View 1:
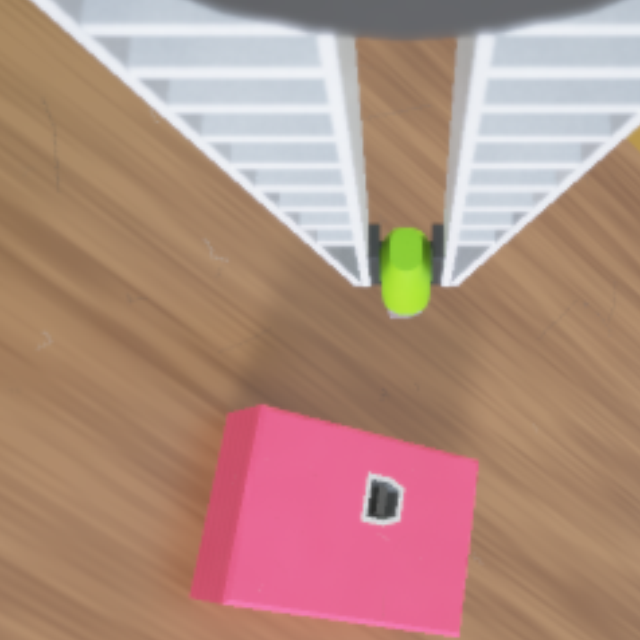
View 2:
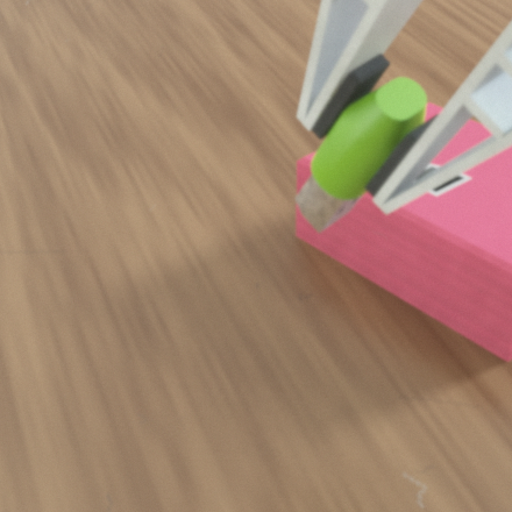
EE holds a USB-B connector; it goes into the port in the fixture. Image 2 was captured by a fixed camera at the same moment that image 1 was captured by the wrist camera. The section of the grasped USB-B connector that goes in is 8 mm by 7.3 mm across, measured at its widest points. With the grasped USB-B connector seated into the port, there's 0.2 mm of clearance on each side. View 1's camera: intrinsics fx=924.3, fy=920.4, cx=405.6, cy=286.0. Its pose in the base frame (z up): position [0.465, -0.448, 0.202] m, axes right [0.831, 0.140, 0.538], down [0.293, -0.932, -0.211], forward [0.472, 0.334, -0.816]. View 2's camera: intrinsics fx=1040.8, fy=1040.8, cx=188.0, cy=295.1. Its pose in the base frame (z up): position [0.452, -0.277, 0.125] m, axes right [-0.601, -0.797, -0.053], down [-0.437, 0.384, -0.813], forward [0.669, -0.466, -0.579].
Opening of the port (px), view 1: (383, 500)
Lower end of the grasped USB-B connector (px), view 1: (406, 301)
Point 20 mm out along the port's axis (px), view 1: (433, 498)
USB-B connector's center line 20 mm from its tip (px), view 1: (406, 269)
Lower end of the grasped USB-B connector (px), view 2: (319, 207)
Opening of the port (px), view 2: (435, 178)
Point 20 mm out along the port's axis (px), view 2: (444, 86)
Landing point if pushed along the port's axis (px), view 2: (317, 277)
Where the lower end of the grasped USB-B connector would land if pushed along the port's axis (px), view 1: (373, 313)

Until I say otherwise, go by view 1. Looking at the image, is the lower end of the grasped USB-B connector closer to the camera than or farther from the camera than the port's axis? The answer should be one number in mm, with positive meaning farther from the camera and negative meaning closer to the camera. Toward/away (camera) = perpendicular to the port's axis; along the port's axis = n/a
7

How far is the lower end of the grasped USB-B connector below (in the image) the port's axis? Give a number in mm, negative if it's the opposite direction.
-42

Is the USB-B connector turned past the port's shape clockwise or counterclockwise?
counterclockwise

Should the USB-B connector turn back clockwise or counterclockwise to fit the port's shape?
clockwise

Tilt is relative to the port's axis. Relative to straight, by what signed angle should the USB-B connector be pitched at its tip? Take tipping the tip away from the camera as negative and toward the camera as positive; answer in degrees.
+31°

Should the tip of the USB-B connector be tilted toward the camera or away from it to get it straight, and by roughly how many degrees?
Toward the camera, 31°

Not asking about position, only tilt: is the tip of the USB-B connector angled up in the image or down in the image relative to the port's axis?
Down

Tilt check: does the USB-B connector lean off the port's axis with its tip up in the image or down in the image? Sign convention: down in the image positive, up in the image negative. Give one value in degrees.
13

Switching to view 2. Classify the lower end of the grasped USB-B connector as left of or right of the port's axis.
Left

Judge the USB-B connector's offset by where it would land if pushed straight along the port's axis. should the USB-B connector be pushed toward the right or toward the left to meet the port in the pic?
toward the right
